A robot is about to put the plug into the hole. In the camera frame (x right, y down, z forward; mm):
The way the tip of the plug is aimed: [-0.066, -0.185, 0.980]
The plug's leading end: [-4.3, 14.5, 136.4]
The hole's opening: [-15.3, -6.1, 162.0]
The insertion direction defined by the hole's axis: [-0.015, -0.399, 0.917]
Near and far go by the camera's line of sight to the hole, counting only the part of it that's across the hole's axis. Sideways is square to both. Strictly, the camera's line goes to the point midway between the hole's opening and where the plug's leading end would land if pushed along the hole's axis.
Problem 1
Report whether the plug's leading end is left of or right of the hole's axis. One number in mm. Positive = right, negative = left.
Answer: 11.5

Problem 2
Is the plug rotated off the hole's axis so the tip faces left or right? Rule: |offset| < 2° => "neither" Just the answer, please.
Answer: neither

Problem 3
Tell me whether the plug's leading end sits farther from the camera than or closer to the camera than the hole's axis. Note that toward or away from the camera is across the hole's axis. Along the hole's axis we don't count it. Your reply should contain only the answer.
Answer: Farther

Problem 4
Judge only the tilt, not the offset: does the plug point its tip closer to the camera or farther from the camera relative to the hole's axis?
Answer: Farther
